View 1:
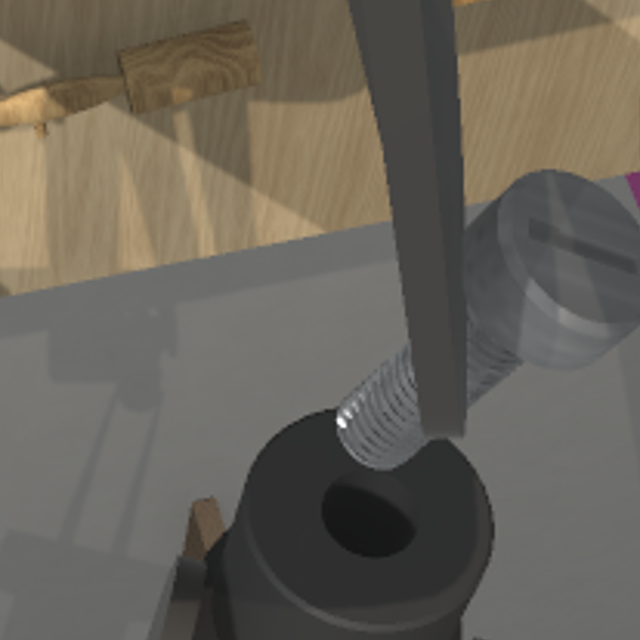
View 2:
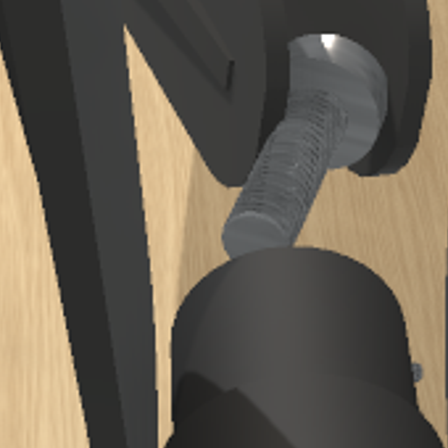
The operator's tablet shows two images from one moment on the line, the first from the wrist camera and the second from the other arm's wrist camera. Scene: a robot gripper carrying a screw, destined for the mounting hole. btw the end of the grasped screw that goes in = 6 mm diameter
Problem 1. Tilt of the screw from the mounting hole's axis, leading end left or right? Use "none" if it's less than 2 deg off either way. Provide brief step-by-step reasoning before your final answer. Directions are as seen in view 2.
Leading end at (254, 244)
20 mm back along its center line: (314, 118)
If it were straight, that would be at (245, 110)
The difference has a component of 68.9 px right
At about 11.26 px/mm, that's 68.9 / 11.26 = 6.1 mm
Its back end leans asin(6.1 / 20) = 18° that way, so its leading end points left
Answer: Left

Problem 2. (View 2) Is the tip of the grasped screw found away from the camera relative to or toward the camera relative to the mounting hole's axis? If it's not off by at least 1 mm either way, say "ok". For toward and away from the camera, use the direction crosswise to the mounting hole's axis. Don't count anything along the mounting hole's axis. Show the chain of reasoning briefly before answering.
View 2: leading end at (254, 244), mounting hole at (288, 337)
View 1: leading end at (372, 431), mounting hole at (370, 513)
Let g be the gap along the axis, d the offset away from view 2's camera, and s the offset to the right in view 2
s ≈ -2.0 mm
In view 2 it looks 7.9 mm out along the axis: 0.63 g - 0.78 d - 0.01 s = 7.9
In view 1 it looks 5.1 mm out along the axis: 0.51 g + 0.85 d + 0.1 s = 5.1
Solving: g = 11.6 mm, d = -0.7 mm
Answer: ok

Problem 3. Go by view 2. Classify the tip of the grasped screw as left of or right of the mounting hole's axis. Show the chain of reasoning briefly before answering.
Leading end at (254, 244), mounting hole at (288, 337)
Gap along the axis ≈ 11.6 mm
Pushed straight in, it lands at (261, 332)
Its miss has a component of 26.1 px left
Scale that way ≈ 12.9 px/mm
Offset = 26.1 / 12.9 = 2.0 mm
Answer: Left

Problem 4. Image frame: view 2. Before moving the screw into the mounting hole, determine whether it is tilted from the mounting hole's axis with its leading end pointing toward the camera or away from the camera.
Toward
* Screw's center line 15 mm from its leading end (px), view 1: (490, 329)
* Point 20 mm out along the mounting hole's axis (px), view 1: (431, 365)
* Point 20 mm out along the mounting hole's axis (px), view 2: (274, 190)
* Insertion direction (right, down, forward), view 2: [0.04, 0.67, -0.74]
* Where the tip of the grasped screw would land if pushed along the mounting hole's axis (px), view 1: (341, 514)

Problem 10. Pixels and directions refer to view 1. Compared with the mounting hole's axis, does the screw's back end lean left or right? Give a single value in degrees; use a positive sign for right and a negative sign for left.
17

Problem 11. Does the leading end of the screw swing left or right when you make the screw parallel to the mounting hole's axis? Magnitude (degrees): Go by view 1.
Right, 17 deg
